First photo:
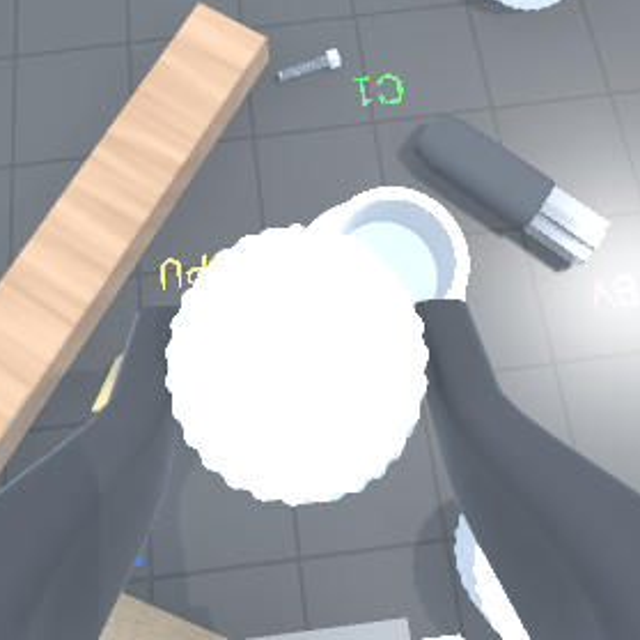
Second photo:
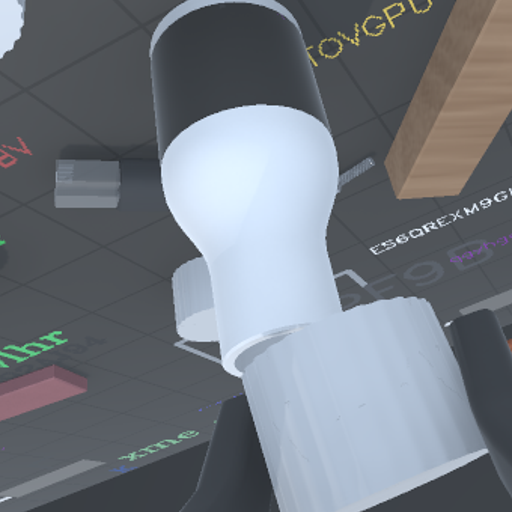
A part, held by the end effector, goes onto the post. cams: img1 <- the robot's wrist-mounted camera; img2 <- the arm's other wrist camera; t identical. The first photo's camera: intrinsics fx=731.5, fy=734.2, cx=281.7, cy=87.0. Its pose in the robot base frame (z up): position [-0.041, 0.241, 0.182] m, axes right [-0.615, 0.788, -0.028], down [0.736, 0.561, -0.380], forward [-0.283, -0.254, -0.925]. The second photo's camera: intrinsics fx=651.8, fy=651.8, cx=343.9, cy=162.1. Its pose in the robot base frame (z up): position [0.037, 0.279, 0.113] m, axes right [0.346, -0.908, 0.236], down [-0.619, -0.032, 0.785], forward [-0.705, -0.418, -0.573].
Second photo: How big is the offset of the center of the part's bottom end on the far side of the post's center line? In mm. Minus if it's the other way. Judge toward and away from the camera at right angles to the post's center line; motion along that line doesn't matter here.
-19.0
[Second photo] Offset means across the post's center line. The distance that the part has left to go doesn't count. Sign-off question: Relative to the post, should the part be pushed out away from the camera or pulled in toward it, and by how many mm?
Out away from the camera, 19.0 mm
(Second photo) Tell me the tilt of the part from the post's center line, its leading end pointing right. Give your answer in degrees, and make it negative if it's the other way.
-7
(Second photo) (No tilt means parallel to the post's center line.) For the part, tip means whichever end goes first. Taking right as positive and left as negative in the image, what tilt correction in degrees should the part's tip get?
7°
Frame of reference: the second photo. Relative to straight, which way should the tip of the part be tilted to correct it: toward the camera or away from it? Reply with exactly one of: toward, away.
away
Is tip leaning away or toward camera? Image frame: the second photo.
toward
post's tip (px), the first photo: (395, 258)
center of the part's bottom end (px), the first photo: (310, 378)
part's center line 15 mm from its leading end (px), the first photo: (298, 359)
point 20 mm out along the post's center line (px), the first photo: (414, 230)
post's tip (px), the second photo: (287, 354)
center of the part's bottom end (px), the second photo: (338, 344)
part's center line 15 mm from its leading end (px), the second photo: (380, 454)
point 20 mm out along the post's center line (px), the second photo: (311, 481)
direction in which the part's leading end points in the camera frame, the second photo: [-0.36, -0.80, 0.48]
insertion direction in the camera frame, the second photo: [-0.24, -0.78, 0.57]
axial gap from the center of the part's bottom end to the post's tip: 7.5 mm
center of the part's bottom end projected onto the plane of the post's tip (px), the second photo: (326, 295)
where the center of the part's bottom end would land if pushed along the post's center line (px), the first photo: (310, 379)
